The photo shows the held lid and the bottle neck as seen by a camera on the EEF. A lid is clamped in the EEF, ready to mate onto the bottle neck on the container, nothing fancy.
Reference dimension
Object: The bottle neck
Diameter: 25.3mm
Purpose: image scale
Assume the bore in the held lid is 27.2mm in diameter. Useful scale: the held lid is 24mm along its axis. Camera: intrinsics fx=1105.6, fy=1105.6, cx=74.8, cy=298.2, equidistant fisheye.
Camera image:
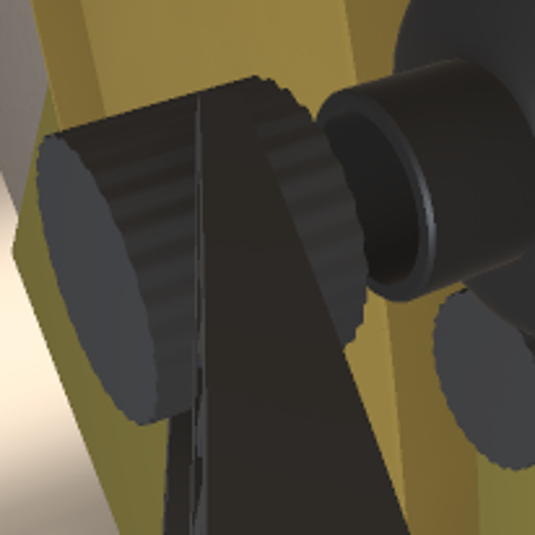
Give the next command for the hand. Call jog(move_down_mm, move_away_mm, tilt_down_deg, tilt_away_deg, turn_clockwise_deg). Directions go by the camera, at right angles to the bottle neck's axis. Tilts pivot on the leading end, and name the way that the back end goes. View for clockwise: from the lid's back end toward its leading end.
jog(0.9, -0.2, 0, 1, 0)

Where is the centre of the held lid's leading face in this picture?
x=287, y=216

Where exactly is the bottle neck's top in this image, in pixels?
x=366, y=198

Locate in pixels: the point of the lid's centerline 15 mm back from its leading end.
x=165, y=257

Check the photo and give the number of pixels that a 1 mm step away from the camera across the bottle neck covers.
4.2

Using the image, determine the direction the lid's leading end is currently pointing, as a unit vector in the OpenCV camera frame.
[0.92, -0.31, 0.23]

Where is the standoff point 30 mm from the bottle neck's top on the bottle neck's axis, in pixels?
x=124, y=278

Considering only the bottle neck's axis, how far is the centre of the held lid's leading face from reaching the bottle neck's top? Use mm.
10.0 mm

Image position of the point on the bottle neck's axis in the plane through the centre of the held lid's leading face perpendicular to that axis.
x=290, y=223

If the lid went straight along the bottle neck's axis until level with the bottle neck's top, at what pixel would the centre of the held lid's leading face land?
x=362, y=191
